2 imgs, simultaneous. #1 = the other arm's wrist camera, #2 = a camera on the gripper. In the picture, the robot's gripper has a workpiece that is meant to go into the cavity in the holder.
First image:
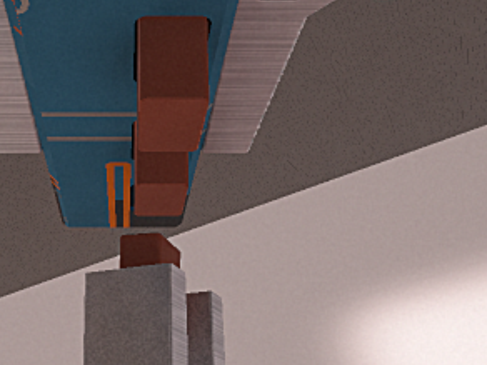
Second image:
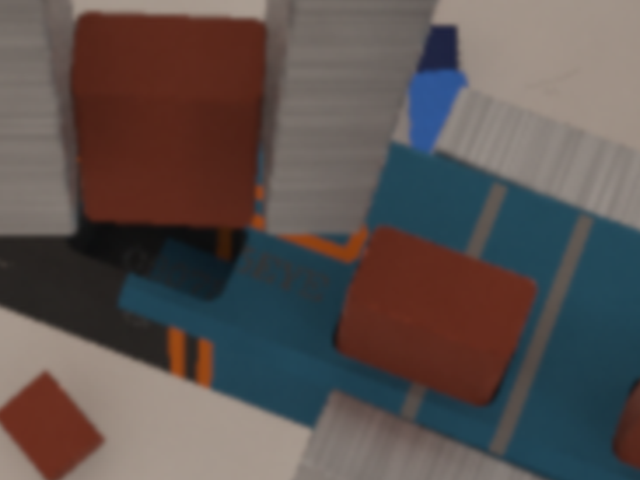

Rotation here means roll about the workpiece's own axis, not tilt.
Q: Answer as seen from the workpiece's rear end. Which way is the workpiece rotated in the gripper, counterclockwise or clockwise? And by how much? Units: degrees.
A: Clockwise, 4°
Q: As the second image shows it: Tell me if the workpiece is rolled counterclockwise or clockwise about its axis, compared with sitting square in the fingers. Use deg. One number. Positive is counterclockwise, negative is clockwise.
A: -4
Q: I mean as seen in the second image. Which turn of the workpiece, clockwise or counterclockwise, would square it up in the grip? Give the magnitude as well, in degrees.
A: Counterclockwise, 4°
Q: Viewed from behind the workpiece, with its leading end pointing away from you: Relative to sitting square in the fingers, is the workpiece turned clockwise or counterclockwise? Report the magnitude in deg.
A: Clockwise, 4°
